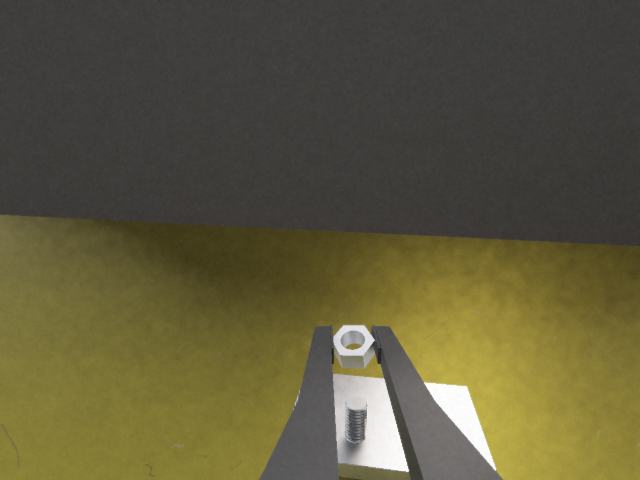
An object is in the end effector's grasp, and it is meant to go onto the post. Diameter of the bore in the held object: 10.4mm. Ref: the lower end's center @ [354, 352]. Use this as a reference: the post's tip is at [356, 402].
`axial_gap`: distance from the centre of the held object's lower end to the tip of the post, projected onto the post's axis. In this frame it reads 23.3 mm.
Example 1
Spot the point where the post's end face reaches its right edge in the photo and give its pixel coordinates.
[367, 403]
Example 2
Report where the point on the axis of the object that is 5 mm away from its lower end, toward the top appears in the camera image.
[353, 345]
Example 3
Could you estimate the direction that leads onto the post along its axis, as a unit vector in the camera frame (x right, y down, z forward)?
[0.00, 0.97, 0.25]
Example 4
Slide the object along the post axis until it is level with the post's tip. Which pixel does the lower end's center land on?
[353, 398]
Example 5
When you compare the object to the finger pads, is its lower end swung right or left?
right
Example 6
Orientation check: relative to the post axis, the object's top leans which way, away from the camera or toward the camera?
toward
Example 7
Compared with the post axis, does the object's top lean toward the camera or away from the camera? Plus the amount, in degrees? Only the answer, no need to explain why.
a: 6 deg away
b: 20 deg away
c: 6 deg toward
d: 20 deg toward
d
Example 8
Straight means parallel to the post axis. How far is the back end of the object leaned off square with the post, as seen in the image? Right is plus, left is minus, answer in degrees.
-6°
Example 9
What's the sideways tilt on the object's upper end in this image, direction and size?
Left, 6°
